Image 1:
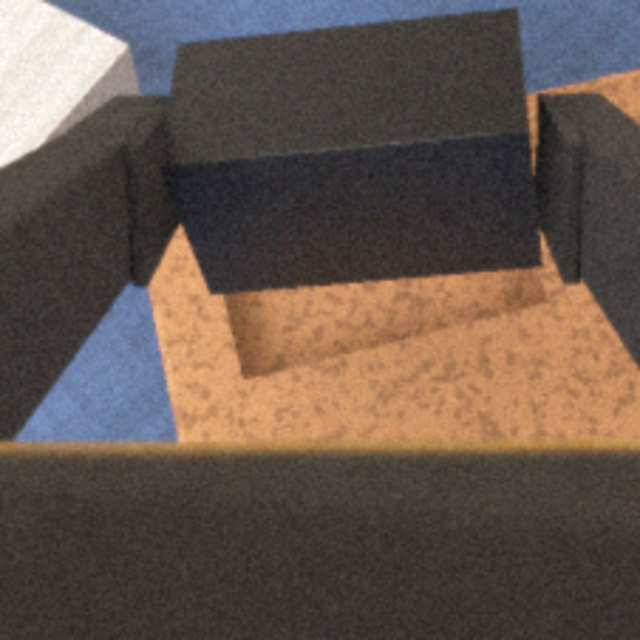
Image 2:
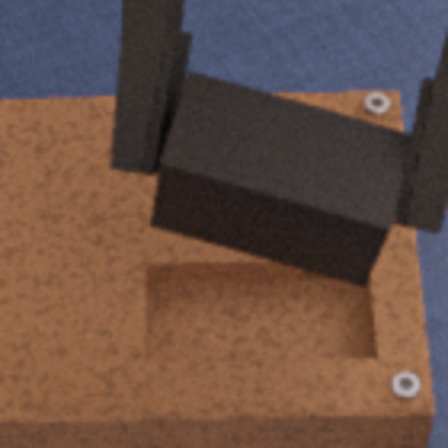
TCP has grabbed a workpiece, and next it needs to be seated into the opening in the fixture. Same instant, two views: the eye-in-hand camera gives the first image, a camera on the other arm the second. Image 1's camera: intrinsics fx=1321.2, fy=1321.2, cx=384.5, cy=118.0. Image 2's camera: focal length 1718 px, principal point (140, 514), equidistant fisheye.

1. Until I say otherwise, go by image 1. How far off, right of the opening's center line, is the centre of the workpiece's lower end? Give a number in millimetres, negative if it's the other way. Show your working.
Bottom at (375, 219), opening at (376, 268)
Gap along the axis ≈ 25.0 mm
Pushed straight in, it lands at (375, 304)
Its miss has a component of 1.4 px left
Scale that way ≈ 6.77 px/mm
Offset = 1.4 / 6.77 = 0.2 mm
=> -0.2
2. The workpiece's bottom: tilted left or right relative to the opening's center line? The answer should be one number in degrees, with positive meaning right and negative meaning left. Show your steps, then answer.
Bottom at (375, 219)
20 mm back along its center line: (350, 114)
If it were straight, that would be at (375, 134)
The difference has a component of 25.7 px left
At about 8.39 px/mm, that's 25.7 / 8.39 = 3.1 mm
Its top leans asin(3.1 / 20) = 9° that way, so its bottom points right
=> 9
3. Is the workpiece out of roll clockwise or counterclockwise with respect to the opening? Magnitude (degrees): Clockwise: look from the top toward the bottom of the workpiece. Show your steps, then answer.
Across its bottom, its midline runs from (218, 233) to (537, 204)
Matched to the opening, that would run from (219, 266) to (528, 172)
So it's rolled about 15° clockwise
=> 15° clockwise
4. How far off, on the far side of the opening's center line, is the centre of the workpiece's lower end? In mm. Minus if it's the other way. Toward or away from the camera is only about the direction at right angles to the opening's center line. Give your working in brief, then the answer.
Image 1: bottom at (375, 219), opening at (376, 268)
Image 2: bottom at (270, 211), opening at (259, 309)
Let g be the gap along the axis, d the offset away from image 1's camera, and s the offset to the right in image 1
s ≈ -0.2 mm
In image 1 it looks 6.5 mm out along the axis: 0.47 g + 0.88 d = 6.5
In image 2 it looks 18.9 mm out along the axis: 0.57 g - 0.8 d + 0.17 s = 18.9
Solving: g = 24.9 mm, d = -5.9 mm
=> -5.9
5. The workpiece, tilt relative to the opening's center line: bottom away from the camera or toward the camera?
toward
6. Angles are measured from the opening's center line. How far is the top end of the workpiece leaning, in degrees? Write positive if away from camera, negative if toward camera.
+9°
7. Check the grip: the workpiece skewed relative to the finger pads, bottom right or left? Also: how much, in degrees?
8° right
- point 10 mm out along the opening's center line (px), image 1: (377, 235)
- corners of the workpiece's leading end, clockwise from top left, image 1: (225, 175), (531, 146), (543, 268), (210, 296)
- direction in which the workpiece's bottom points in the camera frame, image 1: [0.15, 0.68, 0.72]
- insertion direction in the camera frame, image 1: [-0.01, 0.56, 0.83]
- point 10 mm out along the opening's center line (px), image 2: (260, 281)
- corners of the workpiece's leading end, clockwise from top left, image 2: (177, 137), (387, 197), (364, 288), (149, 227)
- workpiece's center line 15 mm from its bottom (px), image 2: (281, 175)
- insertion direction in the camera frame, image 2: [0.04, 0.47, 0.88]
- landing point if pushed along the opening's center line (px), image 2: (267, 287)
